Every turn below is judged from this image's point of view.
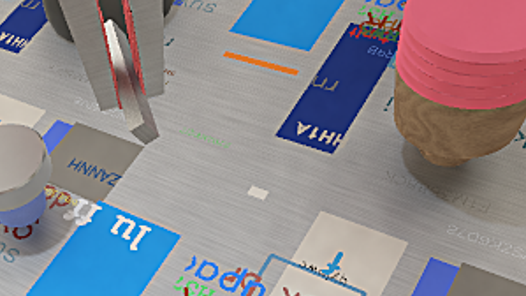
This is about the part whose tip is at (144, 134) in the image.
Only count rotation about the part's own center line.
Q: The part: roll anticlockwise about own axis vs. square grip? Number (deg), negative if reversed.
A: 25
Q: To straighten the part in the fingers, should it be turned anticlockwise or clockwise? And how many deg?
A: clockwise, 25 degrees
